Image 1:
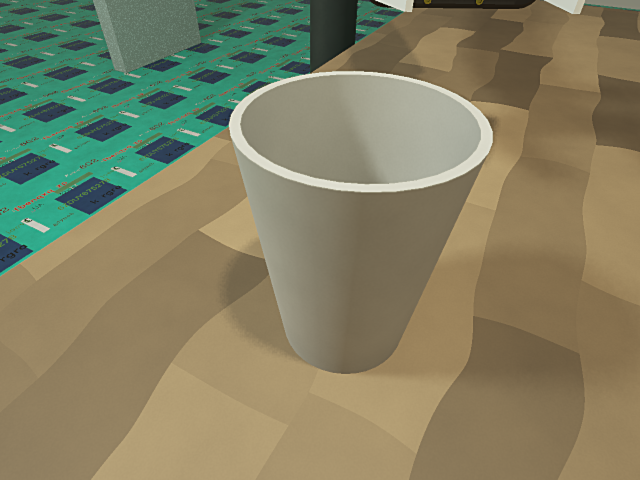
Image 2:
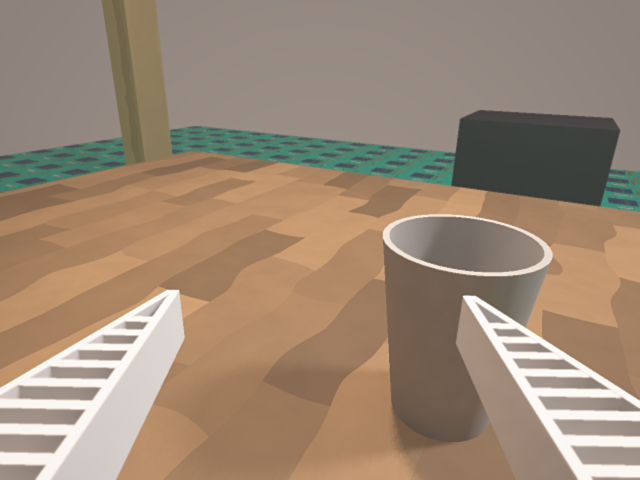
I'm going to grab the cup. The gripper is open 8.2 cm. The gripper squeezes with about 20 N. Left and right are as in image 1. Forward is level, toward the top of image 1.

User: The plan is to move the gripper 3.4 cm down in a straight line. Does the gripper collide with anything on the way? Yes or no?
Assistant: No
